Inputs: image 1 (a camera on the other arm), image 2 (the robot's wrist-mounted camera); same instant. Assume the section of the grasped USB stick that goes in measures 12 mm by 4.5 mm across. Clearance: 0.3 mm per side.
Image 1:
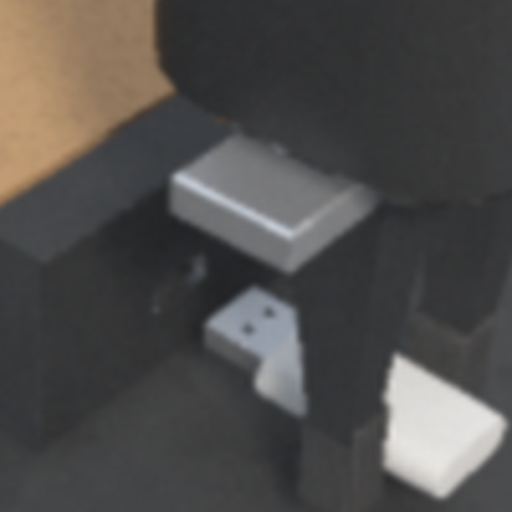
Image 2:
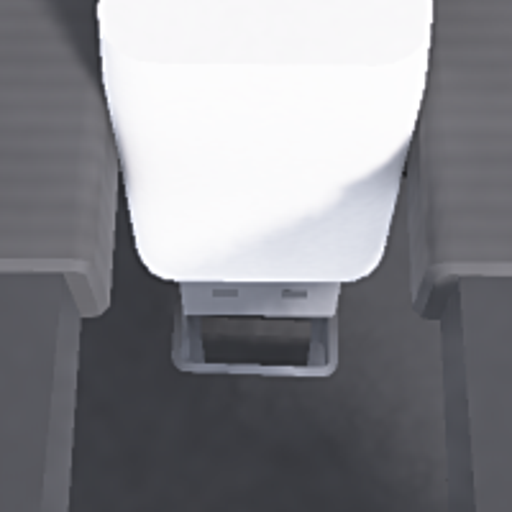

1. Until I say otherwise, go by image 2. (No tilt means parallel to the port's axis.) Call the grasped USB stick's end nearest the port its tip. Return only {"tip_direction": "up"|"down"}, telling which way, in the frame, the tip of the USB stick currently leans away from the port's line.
{"tip_direction": "down"}

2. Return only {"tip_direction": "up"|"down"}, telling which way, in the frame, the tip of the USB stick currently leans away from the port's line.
{"tip_direction": "down"}

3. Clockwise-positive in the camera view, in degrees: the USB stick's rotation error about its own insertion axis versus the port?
-2°

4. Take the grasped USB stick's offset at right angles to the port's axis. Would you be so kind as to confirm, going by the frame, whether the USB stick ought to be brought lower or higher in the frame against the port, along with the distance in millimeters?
Lower, 1.2 mm

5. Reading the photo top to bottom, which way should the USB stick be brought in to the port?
Toward the bottom
